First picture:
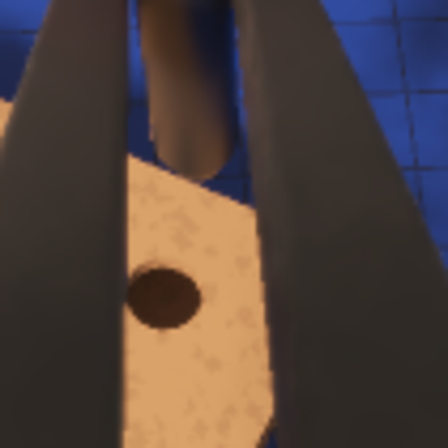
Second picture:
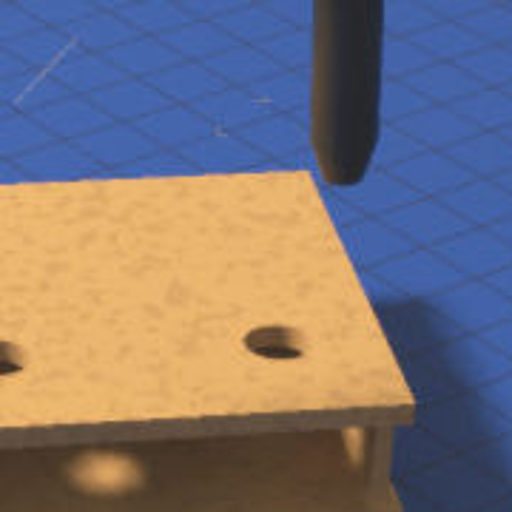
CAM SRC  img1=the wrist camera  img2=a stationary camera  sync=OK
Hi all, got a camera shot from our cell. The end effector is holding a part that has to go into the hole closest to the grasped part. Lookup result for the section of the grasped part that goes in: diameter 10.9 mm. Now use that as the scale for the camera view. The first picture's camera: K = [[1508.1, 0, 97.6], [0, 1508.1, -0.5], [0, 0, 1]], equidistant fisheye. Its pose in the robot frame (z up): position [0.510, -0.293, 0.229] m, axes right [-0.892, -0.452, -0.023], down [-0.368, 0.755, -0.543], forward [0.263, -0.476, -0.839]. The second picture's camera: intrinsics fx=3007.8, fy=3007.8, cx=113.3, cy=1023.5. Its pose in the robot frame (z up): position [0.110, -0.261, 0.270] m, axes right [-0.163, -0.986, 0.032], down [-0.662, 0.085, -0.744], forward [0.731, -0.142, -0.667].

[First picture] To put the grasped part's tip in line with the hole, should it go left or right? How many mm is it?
left, 3.5 mm

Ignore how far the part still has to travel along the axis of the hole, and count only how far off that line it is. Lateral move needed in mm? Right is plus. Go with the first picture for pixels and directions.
-3.5 mm

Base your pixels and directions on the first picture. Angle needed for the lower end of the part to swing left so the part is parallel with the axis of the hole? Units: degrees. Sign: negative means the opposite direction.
4

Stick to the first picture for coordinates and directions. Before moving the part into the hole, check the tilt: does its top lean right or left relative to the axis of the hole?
left

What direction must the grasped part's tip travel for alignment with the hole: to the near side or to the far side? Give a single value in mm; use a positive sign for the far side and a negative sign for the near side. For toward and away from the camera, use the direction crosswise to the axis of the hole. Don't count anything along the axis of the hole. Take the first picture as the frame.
-7.6
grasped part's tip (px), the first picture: (197, 159)
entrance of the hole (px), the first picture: (164, 293)
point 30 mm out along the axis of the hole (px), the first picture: (167, 206)
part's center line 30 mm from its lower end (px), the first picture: (187, 41)
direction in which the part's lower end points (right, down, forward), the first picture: [0.09, 0.54, 0.84]
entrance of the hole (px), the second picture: (278, 342)
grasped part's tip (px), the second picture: (342, 177)
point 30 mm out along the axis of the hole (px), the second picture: (291, 172)
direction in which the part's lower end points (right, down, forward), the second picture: [0.01, 0.78, 0.63]
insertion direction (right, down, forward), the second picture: [-0.03, 0.74, 0.67]
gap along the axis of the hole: 28.8 mm
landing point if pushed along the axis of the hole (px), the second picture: (328, 340)
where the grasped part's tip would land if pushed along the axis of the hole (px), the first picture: (190, 247)

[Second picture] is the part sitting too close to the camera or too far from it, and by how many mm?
too far from the camera, 1.7 mm
